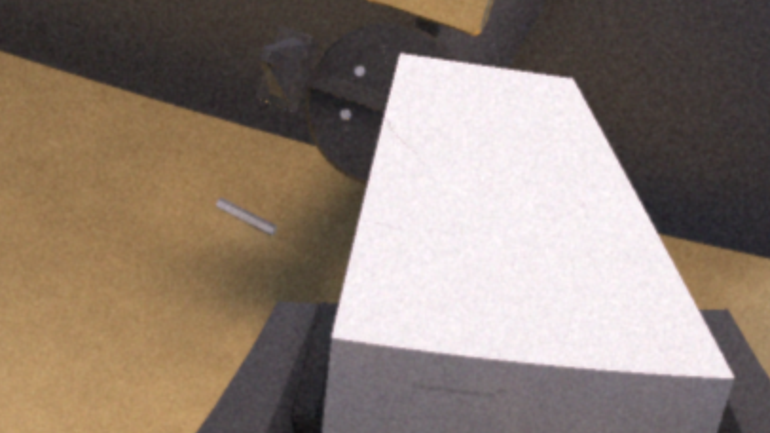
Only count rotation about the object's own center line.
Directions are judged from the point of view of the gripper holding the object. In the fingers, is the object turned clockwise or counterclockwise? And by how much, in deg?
8° clockwise
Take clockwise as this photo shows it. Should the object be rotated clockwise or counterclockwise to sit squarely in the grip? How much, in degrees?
8° counterclockwise
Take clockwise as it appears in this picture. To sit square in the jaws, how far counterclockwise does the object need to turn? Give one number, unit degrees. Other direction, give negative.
8
